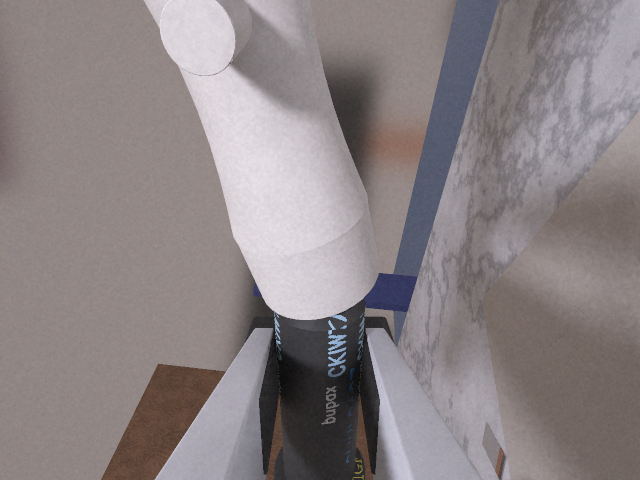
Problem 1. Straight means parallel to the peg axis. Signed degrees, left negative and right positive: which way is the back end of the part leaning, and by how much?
-13°

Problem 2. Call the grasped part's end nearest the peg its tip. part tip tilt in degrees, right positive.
13

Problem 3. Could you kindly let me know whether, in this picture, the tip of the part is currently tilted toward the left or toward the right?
The tip is tilted toward the right.

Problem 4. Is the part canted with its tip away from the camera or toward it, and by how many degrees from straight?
Tip away from the camera, 11°
